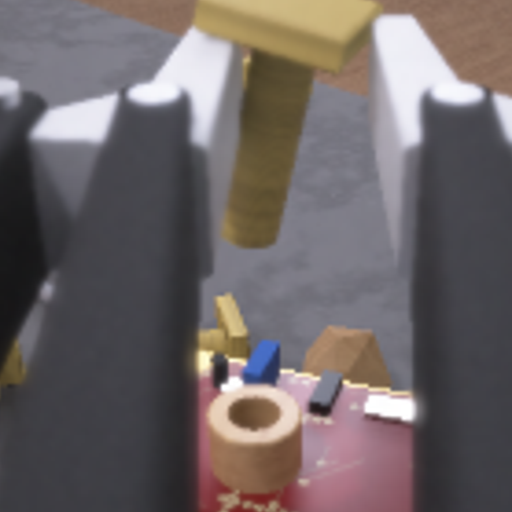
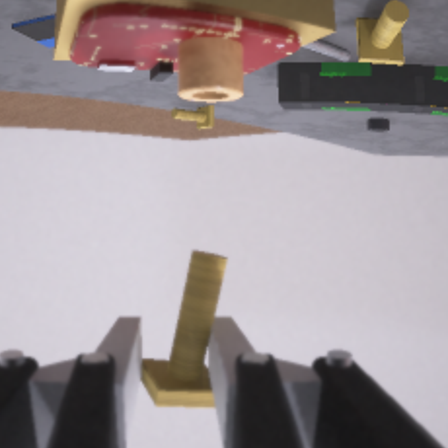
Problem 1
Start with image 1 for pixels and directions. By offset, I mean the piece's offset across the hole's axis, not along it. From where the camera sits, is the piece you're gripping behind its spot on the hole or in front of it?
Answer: In front

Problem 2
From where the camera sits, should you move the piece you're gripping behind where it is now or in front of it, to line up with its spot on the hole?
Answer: Behind

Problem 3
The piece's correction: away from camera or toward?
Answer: Away from the camera.

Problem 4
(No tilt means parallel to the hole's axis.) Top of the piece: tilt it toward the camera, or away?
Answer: Away

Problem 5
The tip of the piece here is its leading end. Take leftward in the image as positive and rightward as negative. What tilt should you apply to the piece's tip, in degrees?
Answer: -11°

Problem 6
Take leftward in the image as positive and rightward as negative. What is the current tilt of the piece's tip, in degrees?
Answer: 11°
